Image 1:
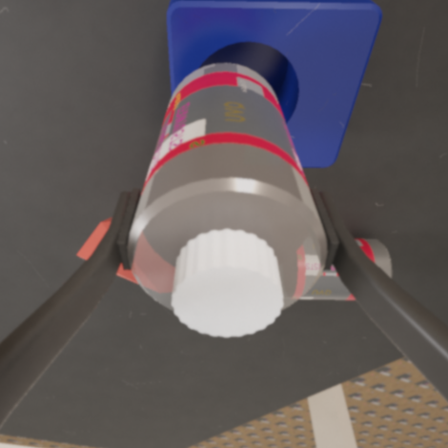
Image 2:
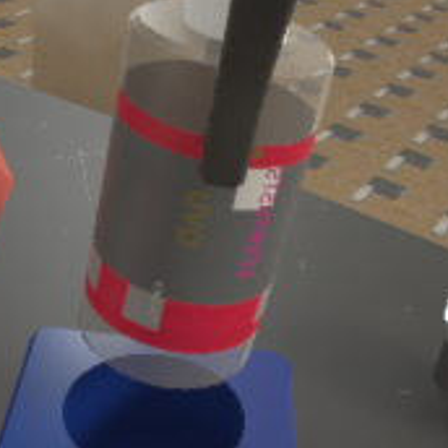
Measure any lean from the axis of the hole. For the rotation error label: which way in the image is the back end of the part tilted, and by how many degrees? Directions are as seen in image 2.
Right, 6.5°
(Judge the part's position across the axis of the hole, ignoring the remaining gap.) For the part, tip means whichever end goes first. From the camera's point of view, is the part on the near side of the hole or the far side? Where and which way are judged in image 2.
The far side.
